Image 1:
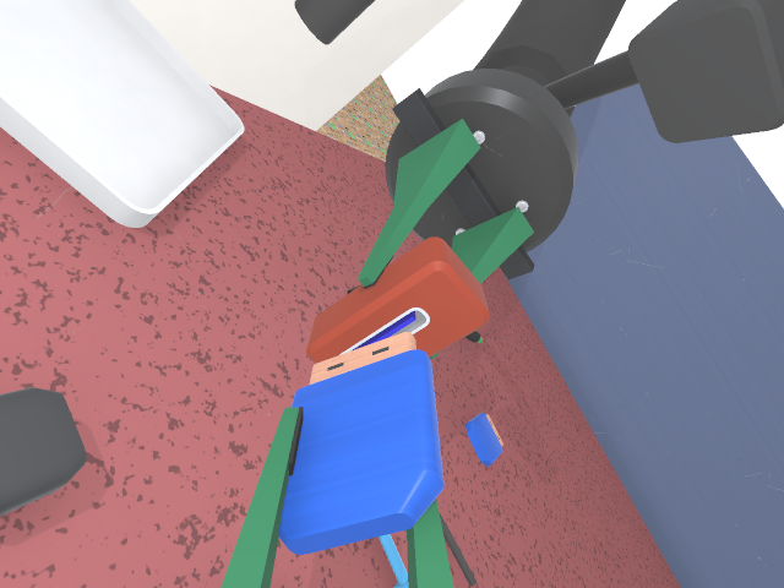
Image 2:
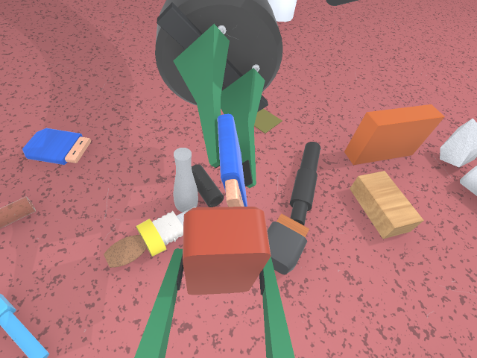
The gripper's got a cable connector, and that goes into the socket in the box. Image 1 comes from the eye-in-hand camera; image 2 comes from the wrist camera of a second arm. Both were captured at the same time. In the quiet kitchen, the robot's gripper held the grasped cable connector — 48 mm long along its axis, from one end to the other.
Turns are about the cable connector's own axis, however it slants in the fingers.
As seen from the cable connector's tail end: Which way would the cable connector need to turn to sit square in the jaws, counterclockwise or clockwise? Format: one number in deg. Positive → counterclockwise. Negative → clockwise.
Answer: -30.2
